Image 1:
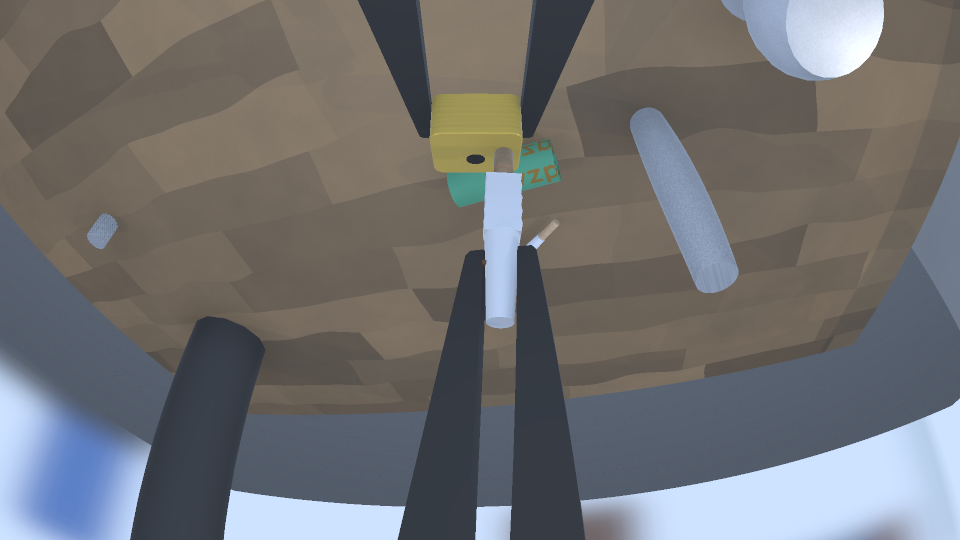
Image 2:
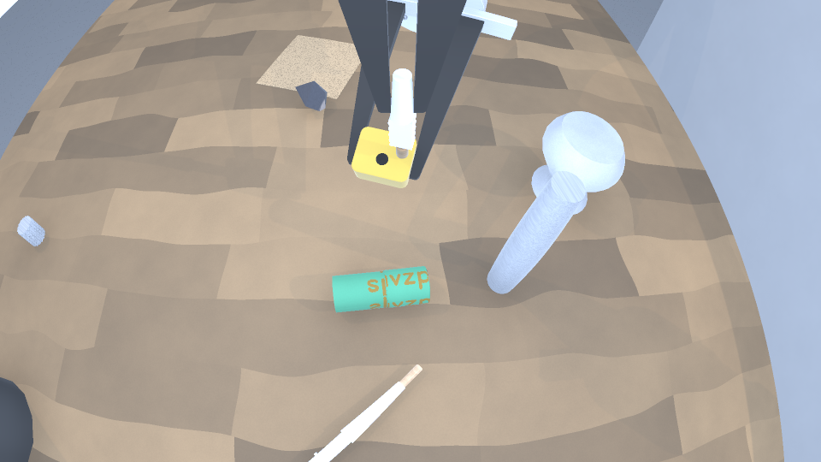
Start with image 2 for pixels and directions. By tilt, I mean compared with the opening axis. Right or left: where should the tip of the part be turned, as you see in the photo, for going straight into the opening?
right

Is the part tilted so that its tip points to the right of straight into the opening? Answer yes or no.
no

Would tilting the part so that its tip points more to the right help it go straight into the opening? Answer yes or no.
yes

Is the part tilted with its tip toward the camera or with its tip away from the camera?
It's tilted 13° with its tip toward the camera.

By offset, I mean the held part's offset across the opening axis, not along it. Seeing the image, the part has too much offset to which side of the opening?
The right

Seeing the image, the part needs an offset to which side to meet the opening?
The left

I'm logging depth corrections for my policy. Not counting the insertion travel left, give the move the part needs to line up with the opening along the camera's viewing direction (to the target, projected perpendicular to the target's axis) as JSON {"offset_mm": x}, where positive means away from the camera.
{"offset_mm": -1}
